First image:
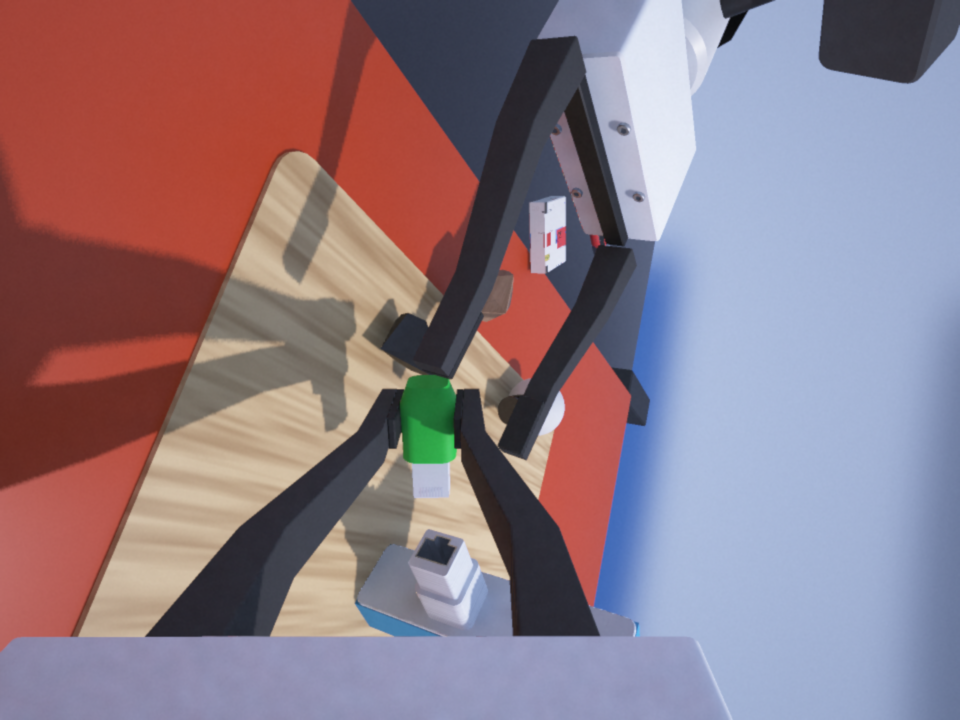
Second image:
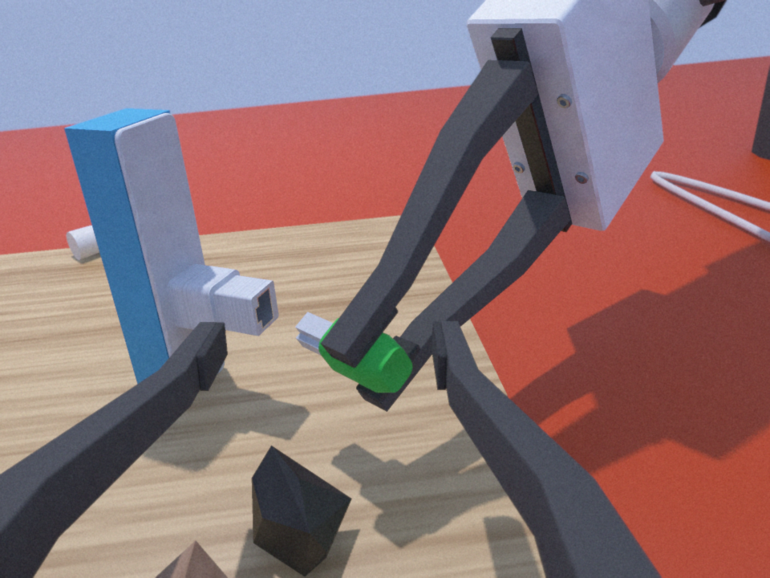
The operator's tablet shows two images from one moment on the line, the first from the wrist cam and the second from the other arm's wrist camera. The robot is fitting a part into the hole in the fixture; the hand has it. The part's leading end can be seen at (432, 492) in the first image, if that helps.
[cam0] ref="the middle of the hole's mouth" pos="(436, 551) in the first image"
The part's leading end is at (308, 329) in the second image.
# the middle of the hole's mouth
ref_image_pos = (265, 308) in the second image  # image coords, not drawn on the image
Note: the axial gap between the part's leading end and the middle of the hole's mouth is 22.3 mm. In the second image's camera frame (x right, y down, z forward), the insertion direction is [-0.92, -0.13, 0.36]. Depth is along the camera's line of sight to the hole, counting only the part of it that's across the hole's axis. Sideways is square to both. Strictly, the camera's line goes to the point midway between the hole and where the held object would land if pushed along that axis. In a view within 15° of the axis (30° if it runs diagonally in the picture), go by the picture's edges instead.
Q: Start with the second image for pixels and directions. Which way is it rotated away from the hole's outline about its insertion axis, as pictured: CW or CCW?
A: CCW
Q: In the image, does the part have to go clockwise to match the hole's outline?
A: Yes.
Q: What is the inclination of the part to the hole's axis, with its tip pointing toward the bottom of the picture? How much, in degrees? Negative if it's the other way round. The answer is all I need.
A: -10
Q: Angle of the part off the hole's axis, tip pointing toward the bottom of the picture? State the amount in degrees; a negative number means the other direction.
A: -10
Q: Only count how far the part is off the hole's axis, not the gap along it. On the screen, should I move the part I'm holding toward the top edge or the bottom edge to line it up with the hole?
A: top
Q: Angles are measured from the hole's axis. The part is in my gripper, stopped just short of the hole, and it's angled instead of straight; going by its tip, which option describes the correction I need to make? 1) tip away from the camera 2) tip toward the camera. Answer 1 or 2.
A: 2
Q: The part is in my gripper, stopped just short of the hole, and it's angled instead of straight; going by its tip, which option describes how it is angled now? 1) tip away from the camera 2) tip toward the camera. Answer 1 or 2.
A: 1
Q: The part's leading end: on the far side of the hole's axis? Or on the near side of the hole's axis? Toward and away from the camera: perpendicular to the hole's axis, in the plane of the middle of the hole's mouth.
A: Near side
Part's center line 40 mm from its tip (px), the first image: (427, 382)
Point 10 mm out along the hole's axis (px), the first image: (428, 535)
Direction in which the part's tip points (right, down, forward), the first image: [0.01, 0.94, 0.34]
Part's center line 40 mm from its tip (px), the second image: (396, 370)
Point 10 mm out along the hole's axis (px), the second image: (289, 312)
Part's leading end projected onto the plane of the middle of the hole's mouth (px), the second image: (252, 319)
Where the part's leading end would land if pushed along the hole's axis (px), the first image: (447, 531)
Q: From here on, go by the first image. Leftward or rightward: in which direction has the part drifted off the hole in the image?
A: Rightward
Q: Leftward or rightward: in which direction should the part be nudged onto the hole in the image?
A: Leftward
